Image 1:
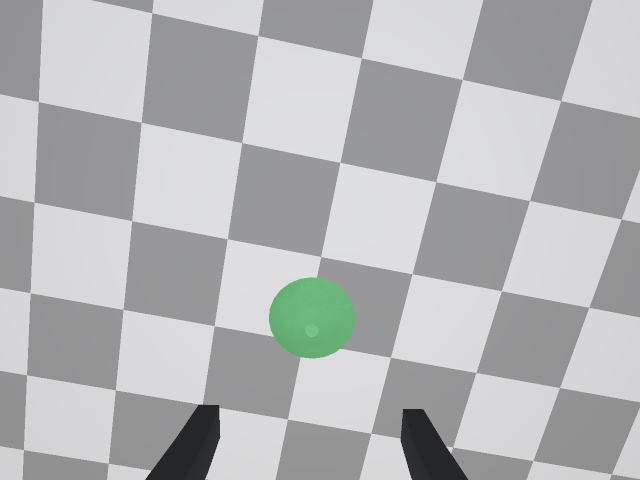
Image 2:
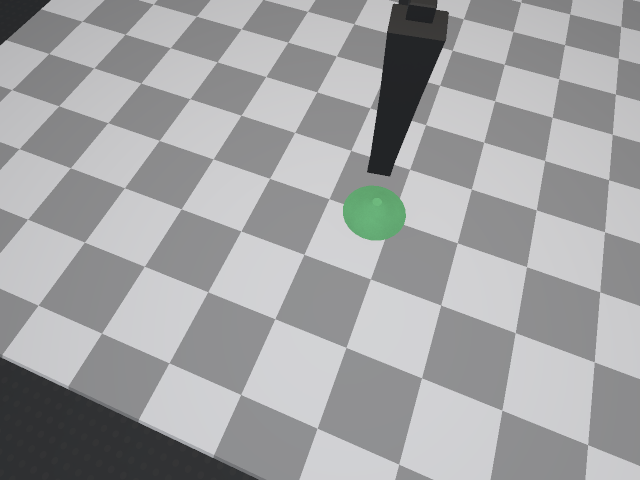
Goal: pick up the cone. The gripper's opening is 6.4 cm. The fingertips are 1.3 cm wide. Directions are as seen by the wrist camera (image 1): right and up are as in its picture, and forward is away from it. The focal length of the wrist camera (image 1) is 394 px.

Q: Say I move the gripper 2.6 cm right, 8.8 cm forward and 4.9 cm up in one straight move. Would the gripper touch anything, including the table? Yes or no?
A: No
